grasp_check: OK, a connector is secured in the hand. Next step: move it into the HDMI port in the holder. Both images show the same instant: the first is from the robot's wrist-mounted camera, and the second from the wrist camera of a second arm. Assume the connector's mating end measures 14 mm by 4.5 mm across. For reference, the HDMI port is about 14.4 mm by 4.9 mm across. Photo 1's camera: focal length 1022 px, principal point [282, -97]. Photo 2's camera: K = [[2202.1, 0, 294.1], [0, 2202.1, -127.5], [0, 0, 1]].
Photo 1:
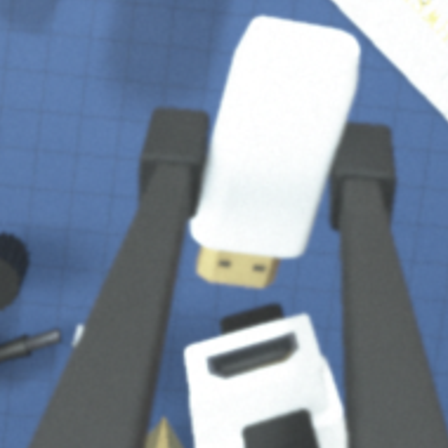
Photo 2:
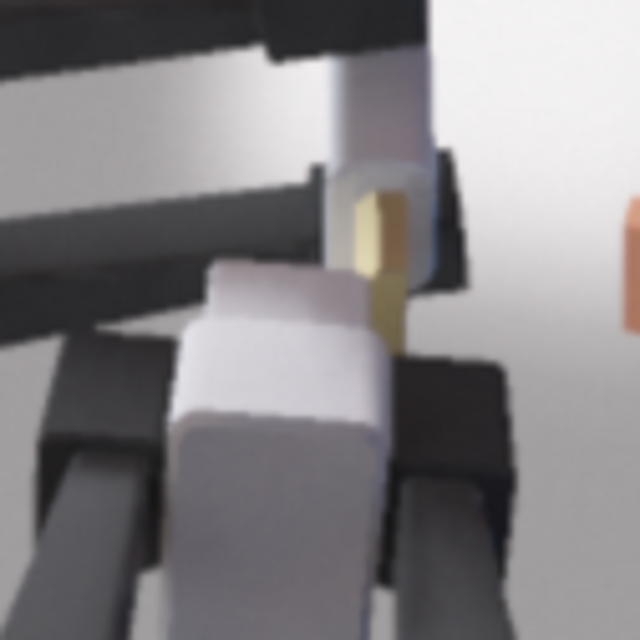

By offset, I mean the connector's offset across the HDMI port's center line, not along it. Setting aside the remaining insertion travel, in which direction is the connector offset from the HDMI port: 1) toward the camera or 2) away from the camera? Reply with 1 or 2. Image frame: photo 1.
2

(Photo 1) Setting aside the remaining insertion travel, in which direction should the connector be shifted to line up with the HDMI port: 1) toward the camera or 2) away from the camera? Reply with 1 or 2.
1

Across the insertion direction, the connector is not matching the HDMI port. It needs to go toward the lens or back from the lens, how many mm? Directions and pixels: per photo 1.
Toward the lens, 8.3 mm.

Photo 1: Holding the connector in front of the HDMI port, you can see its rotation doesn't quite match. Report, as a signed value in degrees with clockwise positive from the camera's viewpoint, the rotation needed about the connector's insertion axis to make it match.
-4 degrees

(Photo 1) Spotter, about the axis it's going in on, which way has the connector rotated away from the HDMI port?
Clockwise

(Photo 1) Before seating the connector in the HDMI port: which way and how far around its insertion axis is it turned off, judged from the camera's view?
clockwise 4°

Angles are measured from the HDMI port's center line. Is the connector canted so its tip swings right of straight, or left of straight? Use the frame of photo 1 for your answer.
Left
